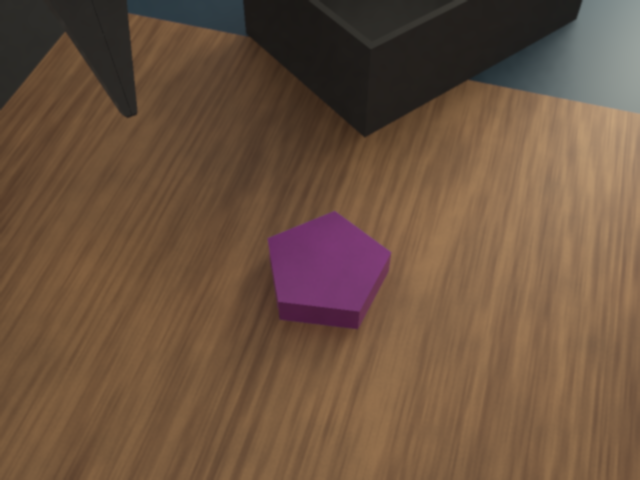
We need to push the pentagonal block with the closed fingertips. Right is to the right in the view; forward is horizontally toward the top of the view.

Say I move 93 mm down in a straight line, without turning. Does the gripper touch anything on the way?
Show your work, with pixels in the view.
Path of the gripper's tip: (129, 115) to (165, 251)
Height above the table: 75 mm to -18 mm
After 73 mm, a finger hits the table at (156, 223).
Answer: Yes.
